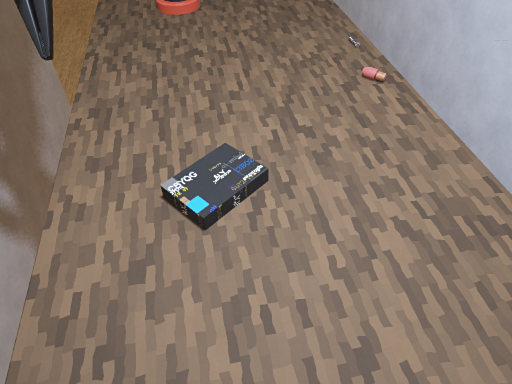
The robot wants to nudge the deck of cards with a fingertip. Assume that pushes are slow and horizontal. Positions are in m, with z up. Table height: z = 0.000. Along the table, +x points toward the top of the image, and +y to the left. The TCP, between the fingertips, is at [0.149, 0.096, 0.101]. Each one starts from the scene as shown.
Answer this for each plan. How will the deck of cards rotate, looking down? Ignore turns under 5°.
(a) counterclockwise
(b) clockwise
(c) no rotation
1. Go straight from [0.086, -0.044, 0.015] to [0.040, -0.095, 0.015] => c
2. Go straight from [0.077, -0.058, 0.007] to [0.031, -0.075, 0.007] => a
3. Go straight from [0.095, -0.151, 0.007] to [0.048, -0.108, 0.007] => c
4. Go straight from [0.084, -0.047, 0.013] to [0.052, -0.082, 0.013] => c
